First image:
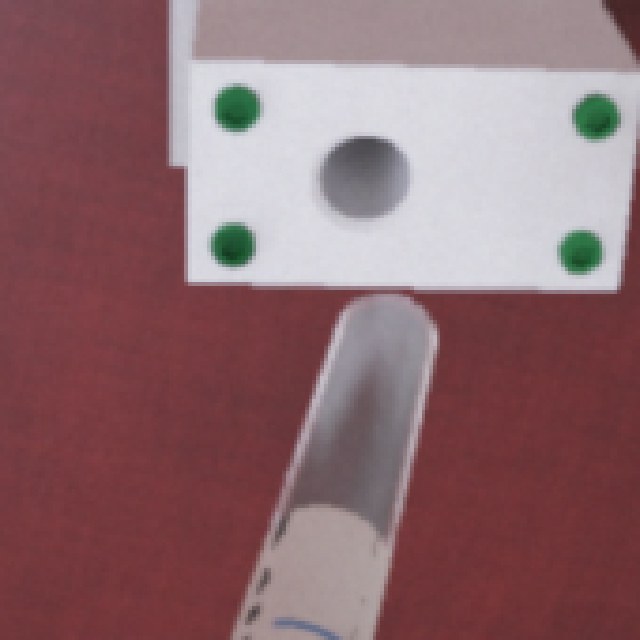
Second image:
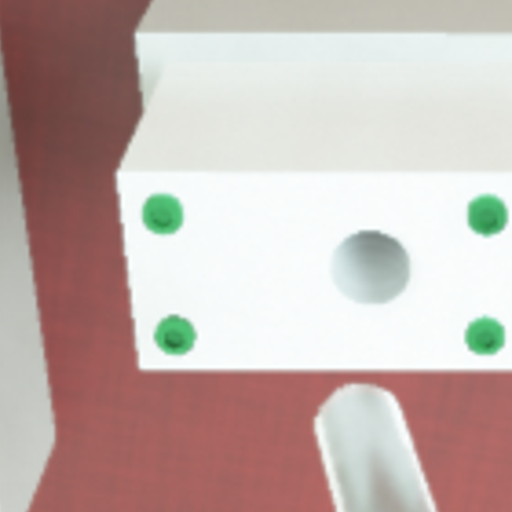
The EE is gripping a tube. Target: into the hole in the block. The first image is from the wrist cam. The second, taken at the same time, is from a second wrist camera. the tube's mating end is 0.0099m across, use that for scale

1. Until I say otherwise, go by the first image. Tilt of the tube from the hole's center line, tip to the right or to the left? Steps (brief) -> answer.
Tip at (387, 332)
30 mm back along its center line: (340, 507)
If it were straight, that would be at (410, 509)
The difference has a component of 69.5 px to the left
At about 12.1 px/mm, that's 69.5 / 12.1 = 5.7 mm
Its tail end leans asin(5.7 / 30) = 11° that way, so its tip points to the right
Answer: Right
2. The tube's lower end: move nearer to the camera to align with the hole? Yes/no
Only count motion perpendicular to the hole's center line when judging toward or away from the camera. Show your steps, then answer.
The first image: tip at (387, 332), hole at (366, 181)
The second image: tip at (357, 418), hole at (370, 272)
Let g be the gap along the axis, d the offset away from the first image's camera, and s the offset to the right in the first image
s ≈ 0.1 mm
In the first image it looks 15.1 mm out along the axis: 0.41 g + 0.91 d = 15.1
In the second image it looks 16.9 mm out along the axis: 0.42 g - 0.87 d + 0.26 s = 16.9
Solving: g = 38.6 mm, d = -0.8 mm
Answer: No
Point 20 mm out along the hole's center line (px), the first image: (376, 257)
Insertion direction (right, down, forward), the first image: [0.04, -0.34, 0.94]
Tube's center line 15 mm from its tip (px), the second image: (377, 484)
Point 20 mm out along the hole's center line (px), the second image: (363, 340)
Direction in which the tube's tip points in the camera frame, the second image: [-0.21, -0.53, 0.82]
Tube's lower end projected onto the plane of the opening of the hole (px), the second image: (370, 277)
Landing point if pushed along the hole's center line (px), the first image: (366, 175)
